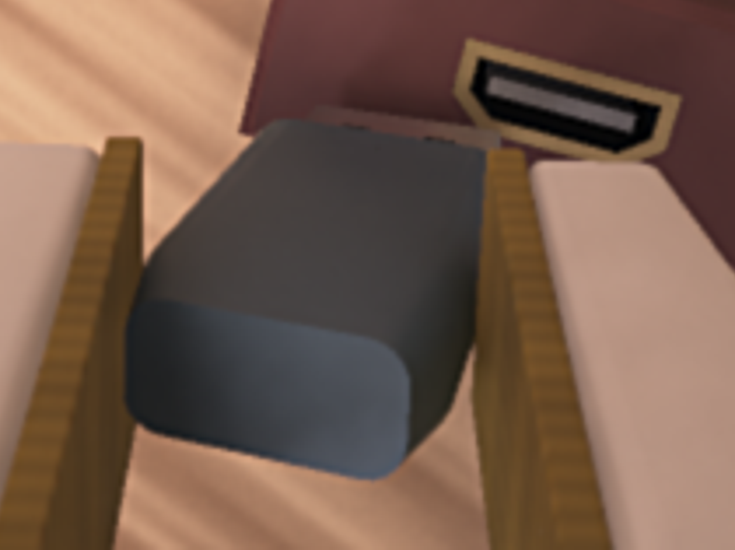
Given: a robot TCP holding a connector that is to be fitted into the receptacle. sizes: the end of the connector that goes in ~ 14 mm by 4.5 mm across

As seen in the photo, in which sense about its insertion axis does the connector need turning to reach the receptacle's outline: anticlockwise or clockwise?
clockwise
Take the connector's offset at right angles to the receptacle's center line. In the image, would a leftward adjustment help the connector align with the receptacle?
No
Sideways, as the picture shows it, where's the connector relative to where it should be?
Too far left
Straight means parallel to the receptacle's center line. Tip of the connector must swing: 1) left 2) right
1
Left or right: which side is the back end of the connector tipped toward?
Left
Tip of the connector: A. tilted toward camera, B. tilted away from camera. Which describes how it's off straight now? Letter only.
B
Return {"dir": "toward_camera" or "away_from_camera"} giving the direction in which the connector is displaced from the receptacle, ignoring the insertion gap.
{"dir": "away_from_camera"}
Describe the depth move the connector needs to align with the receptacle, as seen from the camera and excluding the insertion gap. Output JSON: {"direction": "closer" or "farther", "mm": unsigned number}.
{"direction": "closer", "mm": 1.9}
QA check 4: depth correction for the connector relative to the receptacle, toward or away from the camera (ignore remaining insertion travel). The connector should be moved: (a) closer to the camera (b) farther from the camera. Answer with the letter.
a
